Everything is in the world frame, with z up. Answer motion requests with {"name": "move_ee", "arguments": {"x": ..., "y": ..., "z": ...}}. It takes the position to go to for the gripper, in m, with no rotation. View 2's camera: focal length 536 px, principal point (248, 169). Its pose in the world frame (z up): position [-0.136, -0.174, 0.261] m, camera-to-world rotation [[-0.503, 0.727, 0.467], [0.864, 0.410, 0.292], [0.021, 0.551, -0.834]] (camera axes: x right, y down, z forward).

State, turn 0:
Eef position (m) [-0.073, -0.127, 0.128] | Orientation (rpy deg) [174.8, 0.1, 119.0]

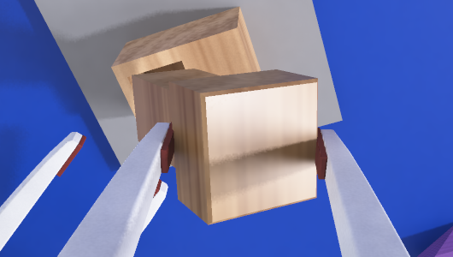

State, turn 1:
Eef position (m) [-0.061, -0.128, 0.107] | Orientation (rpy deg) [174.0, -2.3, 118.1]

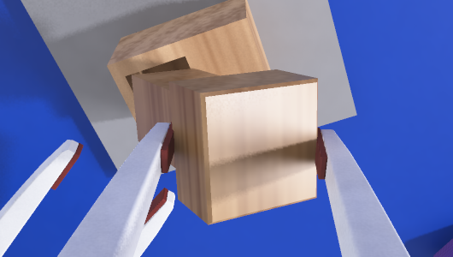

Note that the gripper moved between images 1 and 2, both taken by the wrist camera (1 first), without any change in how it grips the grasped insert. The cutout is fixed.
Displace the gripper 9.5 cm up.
{"name": "move_ee", "arguments": {"x": -0.061, "y": -0.128, "z": 0.202}}
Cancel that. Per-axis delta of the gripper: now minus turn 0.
[0.012, -0.001, -0.021]
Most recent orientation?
[174.0, -2.3, 118.1]
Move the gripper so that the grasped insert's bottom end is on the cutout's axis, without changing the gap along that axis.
{"name": "move_ee", "arguments": {"x": -0.061, "y": -0.128, "z": 0.107}}
